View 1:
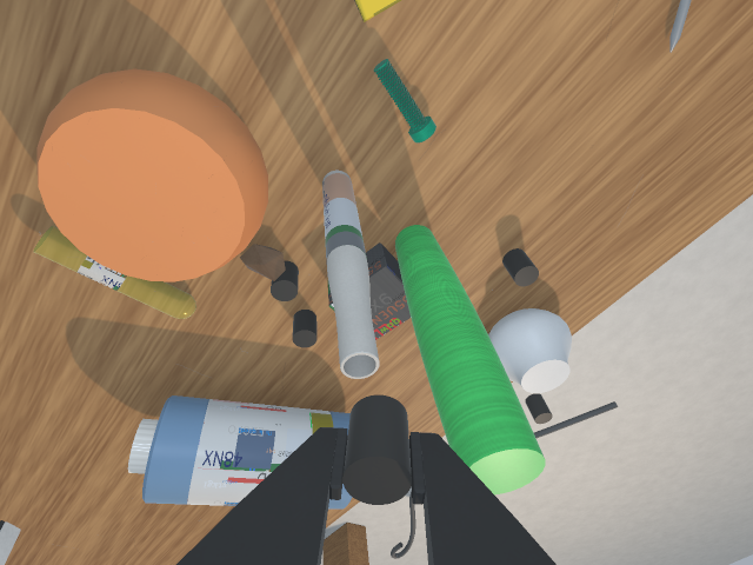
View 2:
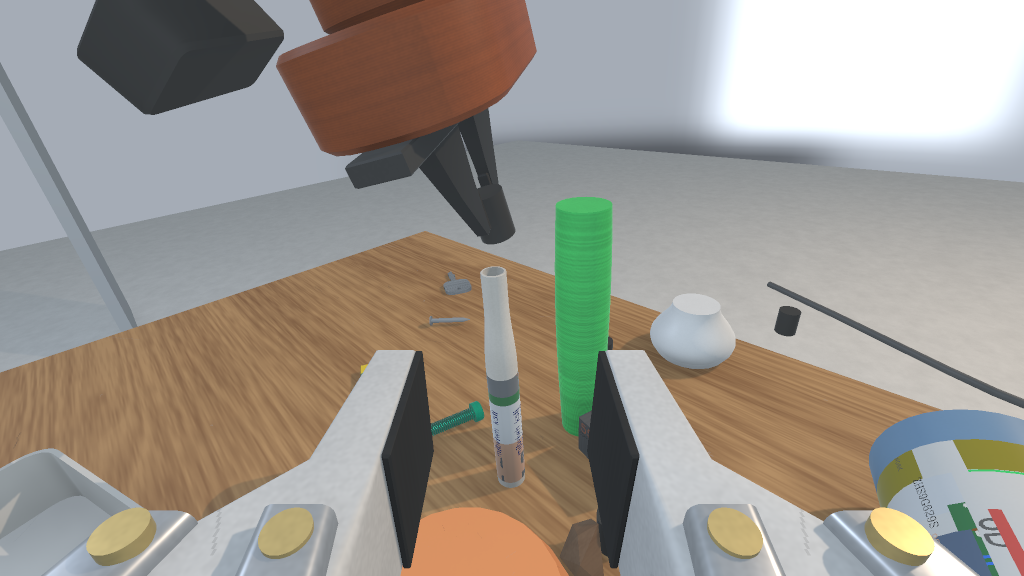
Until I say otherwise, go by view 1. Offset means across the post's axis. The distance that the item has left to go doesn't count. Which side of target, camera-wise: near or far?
Far.
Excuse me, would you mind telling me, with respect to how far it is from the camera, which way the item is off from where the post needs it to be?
Too far from the camera
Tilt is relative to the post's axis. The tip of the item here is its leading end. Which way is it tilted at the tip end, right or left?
right
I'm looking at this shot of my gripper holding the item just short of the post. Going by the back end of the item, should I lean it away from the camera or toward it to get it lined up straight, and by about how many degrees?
Away from the camera, 13°
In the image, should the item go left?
Yes
